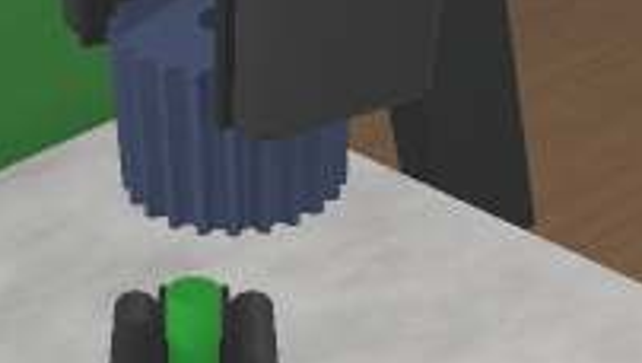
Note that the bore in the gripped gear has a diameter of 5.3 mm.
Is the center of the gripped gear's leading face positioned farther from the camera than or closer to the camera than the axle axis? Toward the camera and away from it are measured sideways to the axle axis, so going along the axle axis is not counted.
Farther
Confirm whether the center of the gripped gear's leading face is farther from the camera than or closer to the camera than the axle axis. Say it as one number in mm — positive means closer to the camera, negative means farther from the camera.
-3
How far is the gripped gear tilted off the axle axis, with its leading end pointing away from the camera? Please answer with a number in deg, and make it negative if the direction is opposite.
6
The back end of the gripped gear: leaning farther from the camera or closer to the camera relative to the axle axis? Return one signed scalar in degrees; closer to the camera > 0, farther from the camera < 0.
6
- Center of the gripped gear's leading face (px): (234, 172)
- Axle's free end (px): (193, 290)
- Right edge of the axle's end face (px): (220, 290)
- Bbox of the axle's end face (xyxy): [166, 276, 220, 304]
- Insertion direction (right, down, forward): [0.00, 0.81, 0.59]
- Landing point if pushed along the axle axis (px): (232, 276)
